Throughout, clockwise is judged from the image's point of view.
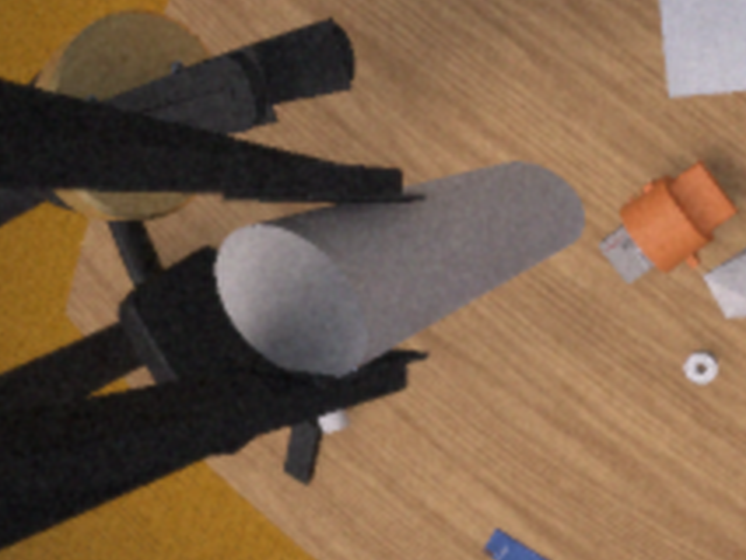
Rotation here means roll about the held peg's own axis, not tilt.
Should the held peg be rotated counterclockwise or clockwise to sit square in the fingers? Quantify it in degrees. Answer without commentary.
Counterclockwise, 21°
